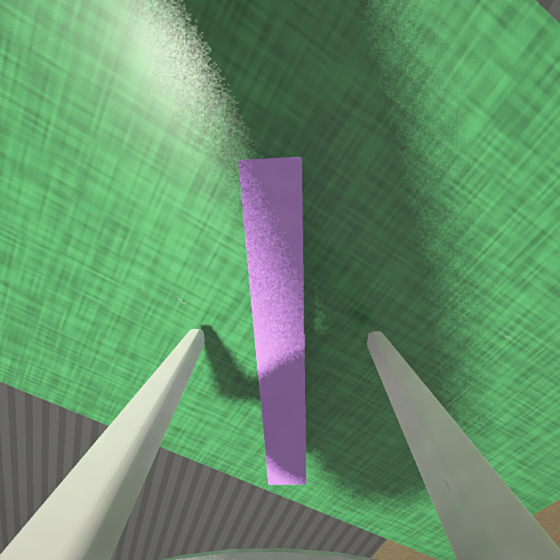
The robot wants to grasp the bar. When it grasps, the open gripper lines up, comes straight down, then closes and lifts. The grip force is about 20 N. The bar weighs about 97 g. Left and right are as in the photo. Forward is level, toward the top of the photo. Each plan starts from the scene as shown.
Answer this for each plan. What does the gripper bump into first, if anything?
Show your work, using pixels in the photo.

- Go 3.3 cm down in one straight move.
Path of the gripper's tip: (285, 337) to (285, 307)
Height above the table: 1.0 cm to -2.4 cm
After 1.0 cm, a finger hits the table at (198, 320).
Answer: The table

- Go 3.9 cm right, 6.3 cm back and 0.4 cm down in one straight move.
Path of the gripper's tip: (285, 337) to (348, 422)
Height above the table: 1.0 cm to 0.6 cm
After 6.1 cm, a finger hits the bar at (266, 405).
Answer: The bar
